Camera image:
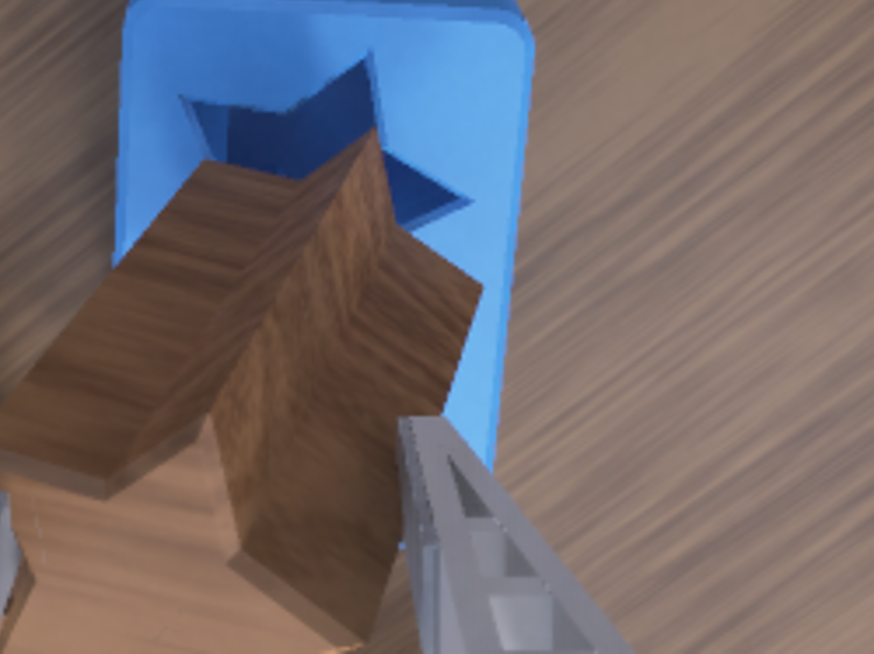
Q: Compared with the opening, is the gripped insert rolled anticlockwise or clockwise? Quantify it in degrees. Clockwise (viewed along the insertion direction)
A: 3.2° anticlockwise

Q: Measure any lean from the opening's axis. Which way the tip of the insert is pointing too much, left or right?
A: It points too much to the right.

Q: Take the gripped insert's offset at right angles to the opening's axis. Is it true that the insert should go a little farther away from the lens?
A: No

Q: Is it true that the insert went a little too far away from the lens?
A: Yes

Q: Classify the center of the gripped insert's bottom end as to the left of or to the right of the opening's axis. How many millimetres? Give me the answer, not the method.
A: 2 mm right

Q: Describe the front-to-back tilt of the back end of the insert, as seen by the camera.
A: Leaning toward the camera

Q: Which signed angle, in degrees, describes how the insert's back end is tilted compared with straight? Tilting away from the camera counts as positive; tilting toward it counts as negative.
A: -2.5°
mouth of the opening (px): (309, 193)
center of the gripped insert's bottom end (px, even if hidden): (328, 257)
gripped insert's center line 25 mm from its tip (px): (271, 361)
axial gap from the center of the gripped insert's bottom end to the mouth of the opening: 11 mm
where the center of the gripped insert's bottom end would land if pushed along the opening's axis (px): (325, 218)
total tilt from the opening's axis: 17.3°
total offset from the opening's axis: 4 mm
